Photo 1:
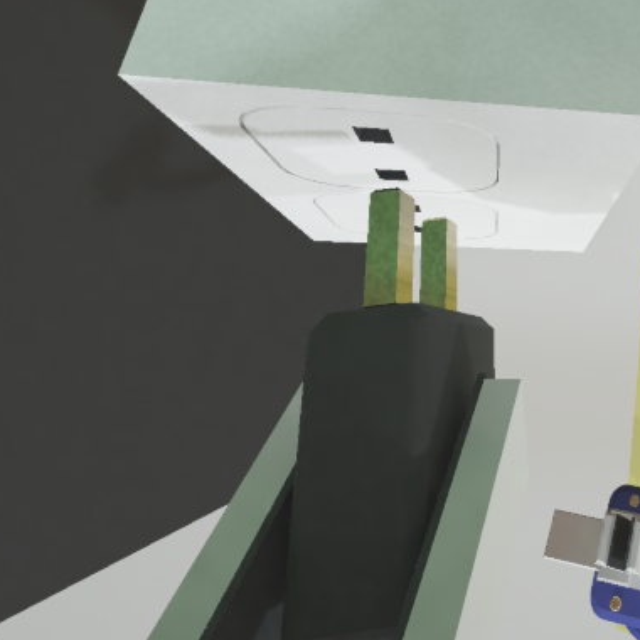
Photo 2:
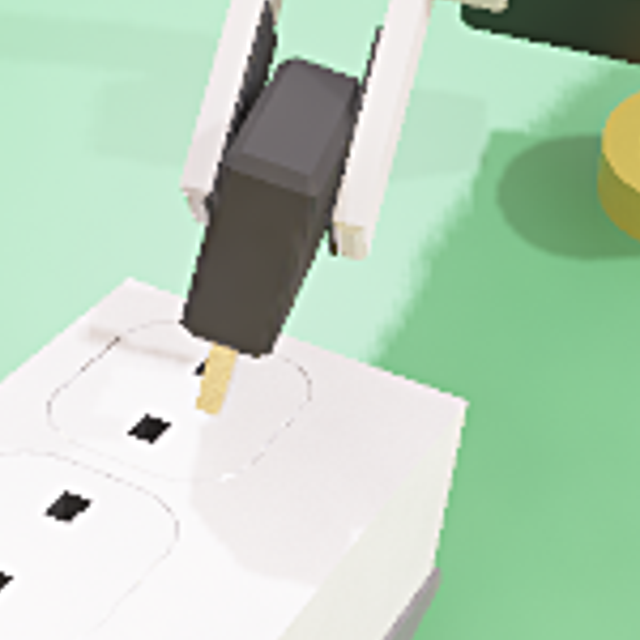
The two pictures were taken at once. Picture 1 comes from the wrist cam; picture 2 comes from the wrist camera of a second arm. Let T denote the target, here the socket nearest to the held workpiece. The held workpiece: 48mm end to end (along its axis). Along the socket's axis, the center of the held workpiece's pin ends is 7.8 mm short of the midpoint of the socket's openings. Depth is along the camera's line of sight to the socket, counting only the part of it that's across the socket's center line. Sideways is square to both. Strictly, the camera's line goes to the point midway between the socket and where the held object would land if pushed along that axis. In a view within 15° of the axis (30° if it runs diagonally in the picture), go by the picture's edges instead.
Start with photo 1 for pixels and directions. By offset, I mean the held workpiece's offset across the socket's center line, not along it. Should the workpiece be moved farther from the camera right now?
Yes
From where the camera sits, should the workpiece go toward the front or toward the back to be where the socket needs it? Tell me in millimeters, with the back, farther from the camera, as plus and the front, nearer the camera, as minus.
+2.5 mm
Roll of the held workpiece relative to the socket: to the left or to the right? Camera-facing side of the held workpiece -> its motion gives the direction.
Left
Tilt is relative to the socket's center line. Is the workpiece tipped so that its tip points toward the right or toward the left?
Its tip points toward the left.
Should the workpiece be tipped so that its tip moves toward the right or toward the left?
Its tip should move toward the right.
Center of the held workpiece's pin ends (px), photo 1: (418, 207)
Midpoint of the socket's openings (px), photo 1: (383, 156)
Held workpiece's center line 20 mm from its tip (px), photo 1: (414, 353)
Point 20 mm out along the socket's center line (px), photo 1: (356, 294)
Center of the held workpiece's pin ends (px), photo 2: (228, 367)
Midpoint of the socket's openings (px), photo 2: (182, 397)
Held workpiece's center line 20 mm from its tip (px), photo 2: (257, 266)
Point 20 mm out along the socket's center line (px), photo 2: (195, 292)
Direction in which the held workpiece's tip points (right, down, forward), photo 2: [-0.25, 0.79, 0.55]
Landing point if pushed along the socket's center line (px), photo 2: (222, 407)
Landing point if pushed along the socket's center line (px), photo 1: (427, 157)
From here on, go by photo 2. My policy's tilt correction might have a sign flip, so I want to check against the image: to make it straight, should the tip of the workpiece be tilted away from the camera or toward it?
The tip should be tilted toward the camera.
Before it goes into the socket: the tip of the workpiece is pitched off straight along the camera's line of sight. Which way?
Away from the lens
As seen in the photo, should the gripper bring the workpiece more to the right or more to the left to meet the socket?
It should bring it more to the left.
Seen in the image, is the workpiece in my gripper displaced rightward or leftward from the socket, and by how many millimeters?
Rightward, 6.7 mm
